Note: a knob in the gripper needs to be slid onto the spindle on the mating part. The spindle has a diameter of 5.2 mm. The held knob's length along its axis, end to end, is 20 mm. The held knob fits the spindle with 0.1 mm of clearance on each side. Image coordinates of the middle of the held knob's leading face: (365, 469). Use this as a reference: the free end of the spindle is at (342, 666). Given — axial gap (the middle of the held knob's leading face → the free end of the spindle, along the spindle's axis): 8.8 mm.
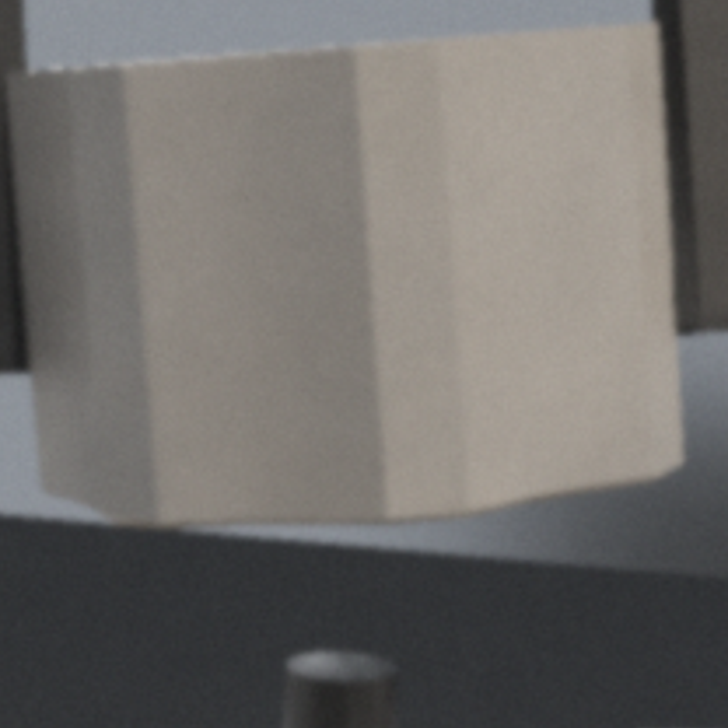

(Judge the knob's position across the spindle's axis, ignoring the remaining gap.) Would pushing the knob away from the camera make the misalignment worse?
Yes

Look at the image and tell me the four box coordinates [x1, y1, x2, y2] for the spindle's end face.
[287, 652, 397, 680]

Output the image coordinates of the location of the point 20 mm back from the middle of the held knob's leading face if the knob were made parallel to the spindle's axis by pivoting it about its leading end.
(381, 49)

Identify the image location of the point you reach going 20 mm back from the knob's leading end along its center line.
(335, 50)

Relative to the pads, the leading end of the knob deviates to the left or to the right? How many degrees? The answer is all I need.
0 degrees

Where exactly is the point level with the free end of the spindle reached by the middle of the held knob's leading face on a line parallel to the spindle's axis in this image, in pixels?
(358, 648)

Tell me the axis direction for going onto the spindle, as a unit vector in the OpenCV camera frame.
[-0.03, 0.99, 0.13]

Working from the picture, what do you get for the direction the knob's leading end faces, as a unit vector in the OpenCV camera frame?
[0.08, 0.99, 0.11]

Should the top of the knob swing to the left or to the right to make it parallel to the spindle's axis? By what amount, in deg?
right, 6 degrees

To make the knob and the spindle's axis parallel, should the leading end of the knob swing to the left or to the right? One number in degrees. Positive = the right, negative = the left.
-6

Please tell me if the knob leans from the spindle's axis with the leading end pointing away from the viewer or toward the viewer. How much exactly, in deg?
toward, 1 degree
